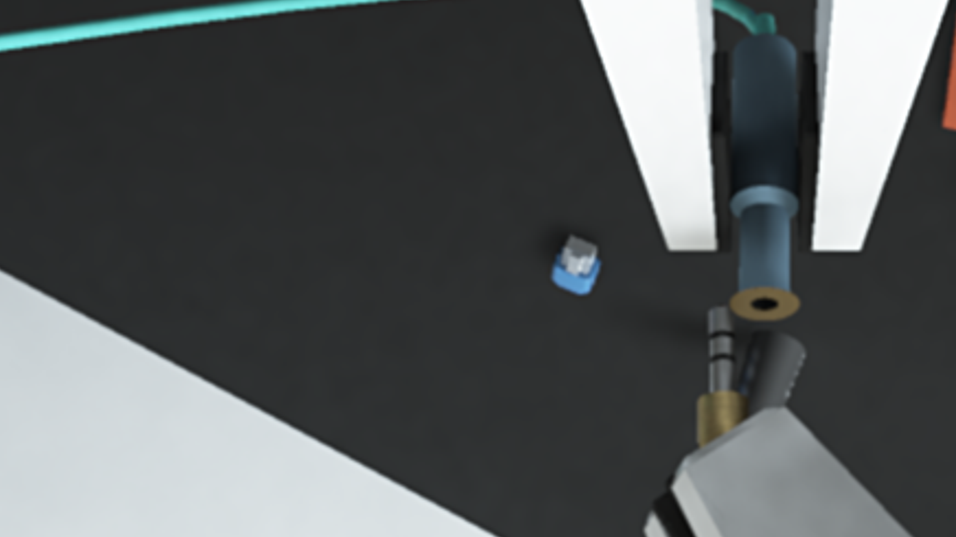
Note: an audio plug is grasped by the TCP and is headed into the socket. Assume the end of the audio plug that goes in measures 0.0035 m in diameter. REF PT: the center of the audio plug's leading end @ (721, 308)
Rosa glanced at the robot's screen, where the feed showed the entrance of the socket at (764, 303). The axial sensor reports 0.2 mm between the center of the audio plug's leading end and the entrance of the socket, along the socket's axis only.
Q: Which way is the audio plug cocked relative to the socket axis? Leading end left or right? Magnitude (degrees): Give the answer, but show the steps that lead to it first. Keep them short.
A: Leading end at (721, 308)
10 mm back along its center line: (722, 373)
If it were straight, that would be at (720, 372)
The difference has a component of 2.8 px right
At about 7.21 px/mm, that's 2.8 / 7.21 = 0.4 mm
Its back end leans asin(0.4 / 10) = 2° that way, so its leading end points left
Answer: 2° left
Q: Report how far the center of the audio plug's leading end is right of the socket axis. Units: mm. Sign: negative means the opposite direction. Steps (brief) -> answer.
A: Leading end at (721, 308), socket at (764, 303)
Gap along the axis ≈ 0.2 mm
Pushed straight in, it lands at (721, 307)
Its miss has a component of 42.9 px left
Scale that way ≈ 6.99 px/mm
Offset = 42.9 / 6.99 = 6.1 mm
Answer: -6.1
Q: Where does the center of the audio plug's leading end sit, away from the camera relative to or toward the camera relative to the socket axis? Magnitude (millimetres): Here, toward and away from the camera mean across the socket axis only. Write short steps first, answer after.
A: Leading end at (721, 308), socket at (764, 303)
Gap along the axis ≈ 0.2 mm
Pushed straight in, it lands at (721, 307)
Its miss has a component of 4.0 px away from the camera
Scale that way ≈ 3.31 px/mm
Offset = 4.0 / 3.31 = 1.2 mm
Answer: 1.2 mm away
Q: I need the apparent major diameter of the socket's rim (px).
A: 28
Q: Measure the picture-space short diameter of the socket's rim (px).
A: 13
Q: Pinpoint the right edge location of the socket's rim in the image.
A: (778, 304)
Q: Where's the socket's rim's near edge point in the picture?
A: (764, 297)
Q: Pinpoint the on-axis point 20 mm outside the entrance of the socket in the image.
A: (764, 436)
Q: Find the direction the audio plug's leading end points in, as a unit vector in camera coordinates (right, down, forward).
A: [-0.04, -0.87, 0.50]
